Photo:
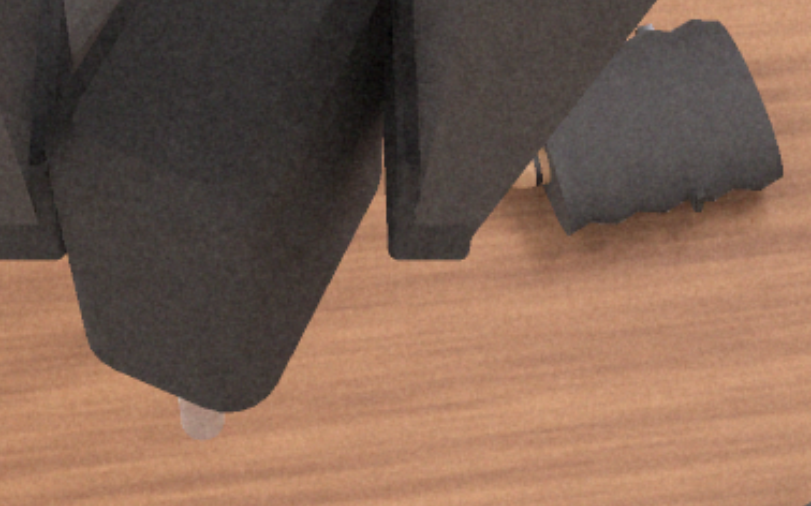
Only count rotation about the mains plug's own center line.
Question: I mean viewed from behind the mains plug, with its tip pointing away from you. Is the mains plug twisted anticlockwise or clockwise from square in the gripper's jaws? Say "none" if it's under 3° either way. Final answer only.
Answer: clockwise

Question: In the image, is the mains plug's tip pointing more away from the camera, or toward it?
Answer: away
